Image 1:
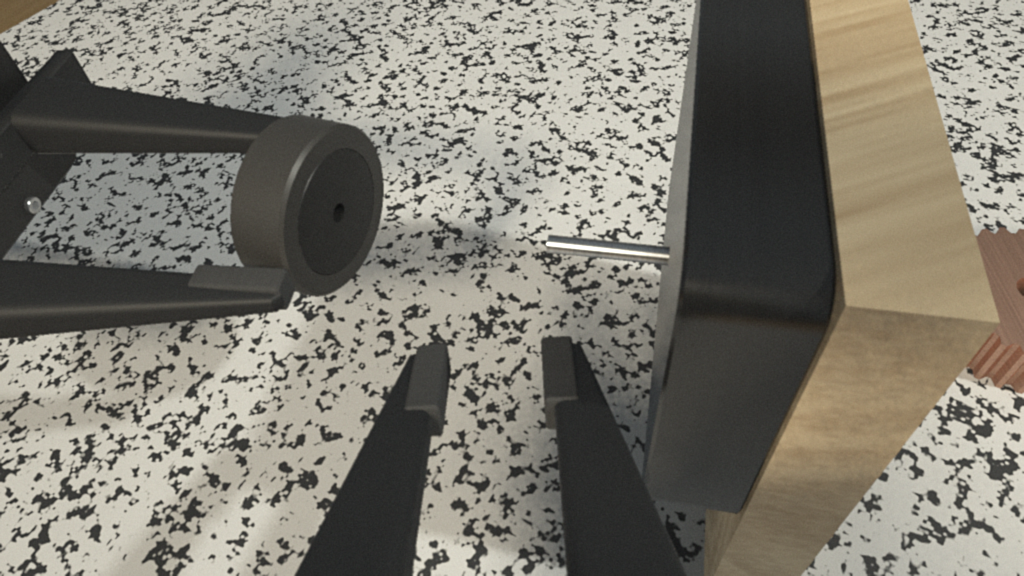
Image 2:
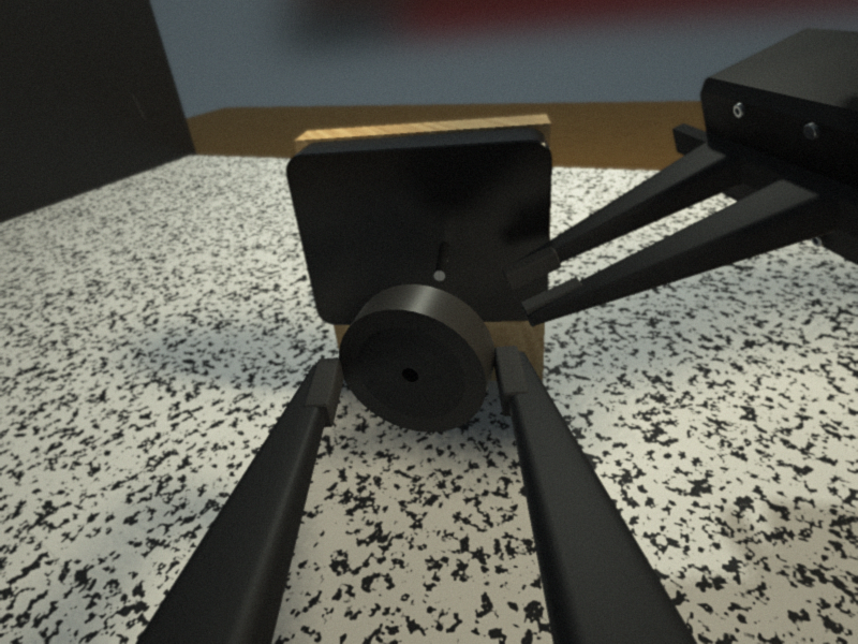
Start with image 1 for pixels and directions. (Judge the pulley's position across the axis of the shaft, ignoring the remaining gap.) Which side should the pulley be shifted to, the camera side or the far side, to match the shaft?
The far side, 2 mm.
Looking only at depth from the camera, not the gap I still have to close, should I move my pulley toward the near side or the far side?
Toward the far side.
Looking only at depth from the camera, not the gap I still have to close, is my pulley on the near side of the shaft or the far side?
It's on the near side.
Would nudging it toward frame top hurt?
Yes
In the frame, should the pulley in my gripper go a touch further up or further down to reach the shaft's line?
down
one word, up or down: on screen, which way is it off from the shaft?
up
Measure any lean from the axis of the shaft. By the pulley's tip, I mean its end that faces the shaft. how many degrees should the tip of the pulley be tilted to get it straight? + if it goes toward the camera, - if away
-8.5°
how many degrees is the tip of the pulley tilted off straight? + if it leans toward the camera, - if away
+8.5°
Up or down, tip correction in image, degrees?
Up 7.1°
